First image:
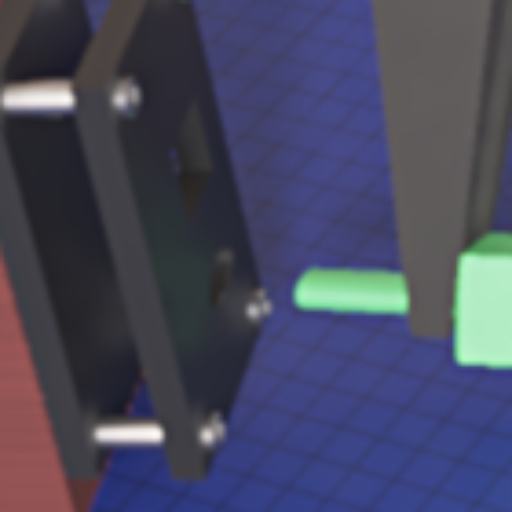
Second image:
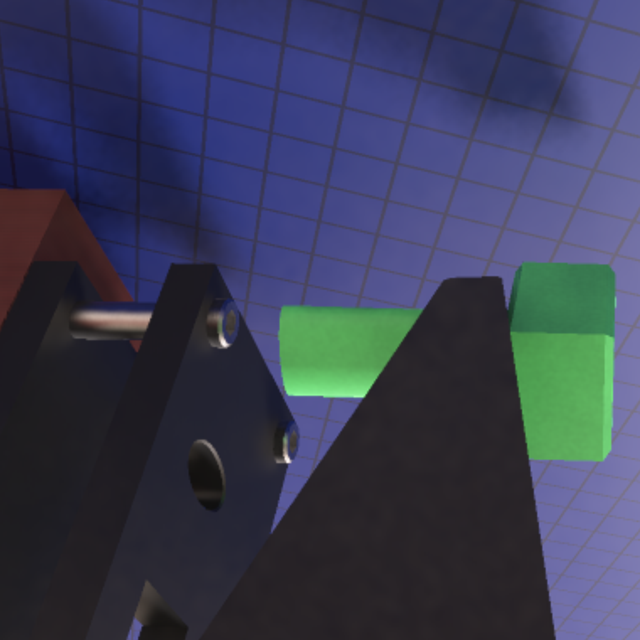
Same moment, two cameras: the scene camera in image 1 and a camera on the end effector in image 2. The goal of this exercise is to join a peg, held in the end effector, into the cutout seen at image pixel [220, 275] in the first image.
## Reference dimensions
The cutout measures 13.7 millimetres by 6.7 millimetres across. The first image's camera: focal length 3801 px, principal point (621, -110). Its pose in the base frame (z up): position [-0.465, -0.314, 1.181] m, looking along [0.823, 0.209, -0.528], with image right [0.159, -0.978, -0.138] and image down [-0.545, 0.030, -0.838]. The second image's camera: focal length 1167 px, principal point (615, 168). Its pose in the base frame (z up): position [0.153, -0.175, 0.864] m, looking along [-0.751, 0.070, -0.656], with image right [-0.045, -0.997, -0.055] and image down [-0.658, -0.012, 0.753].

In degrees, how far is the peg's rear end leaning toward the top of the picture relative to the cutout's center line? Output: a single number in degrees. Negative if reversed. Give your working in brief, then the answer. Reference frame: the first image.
Tip at (309, 287)
30 mm back along its center line: (477, 297)
If it were straight, that would be at (478, 286)
The difference has a component of 10.5 px toward the bottom of the picture
At about 5.91 px/mm, that's 10.5 / 5.91 = 1.8 mm
Its rear end leans asin(1.8 / 30) = 3° that way, so its tip points toward the top of the picture
Answer: -3
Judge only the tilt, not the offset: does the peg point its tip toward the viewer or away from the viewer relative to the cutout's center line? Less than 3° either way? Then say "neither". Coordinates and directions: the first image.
neither
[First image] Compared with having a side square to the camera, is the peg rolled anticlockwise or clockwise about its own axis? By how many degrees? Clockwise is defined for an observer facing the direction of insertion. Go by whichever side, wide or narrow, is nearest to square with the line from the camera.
14° anticlockwise
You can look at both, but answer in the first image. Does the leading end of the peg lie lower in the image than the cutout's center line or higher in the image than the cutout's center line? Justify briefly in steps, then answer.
Tip at (309, 287), cutout at (220, 275)
Gap along the axis ≈ 10.6 mm
Pushed straight in, it lands at (250, 288)
Its miss has a component of 12.8 px toward the bottom of the picture
Scale that way ≈ 5.9 px/mm
Offset = 12.8 / 5.9 = 2.2 mm
Answer: Lower
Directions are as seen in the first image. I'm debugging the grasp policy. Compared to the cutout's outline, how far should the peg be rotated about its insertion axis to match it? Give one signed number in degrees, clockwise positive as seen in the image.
-26°
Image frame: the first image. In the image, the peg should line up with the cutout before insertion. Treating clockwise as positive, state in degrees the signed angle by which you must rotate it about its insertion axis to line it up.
-26°
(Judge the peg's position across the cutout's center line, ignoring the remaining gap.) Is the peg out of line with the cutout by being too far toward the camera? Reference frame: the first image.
No
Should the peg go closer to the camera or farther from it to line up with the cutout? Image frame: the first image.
Closer
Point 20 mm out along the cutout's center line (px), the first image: (335, 274)
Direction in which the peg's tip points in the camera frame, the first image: [-0.97, -0.03, 0.24]
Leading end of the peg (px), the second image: (286, 350)
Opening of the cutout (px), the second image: (207, 476)
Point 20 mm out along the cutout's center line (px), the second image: (359, 481)
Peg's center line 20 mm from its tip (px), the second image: (442, 355)
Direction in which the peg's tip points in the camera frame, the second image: [-1.00, -0.03, 0.01]
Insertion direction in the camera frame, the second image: [-1.00, -0.01, 0.07]
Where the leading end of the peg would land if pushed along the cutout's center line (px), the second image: (206, 348)
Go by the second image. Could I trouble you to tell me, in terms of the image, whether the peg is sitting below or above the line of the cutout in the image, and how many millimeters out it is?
Above, 16.1 mm
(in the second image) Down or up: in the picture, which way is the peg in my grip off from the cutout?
up
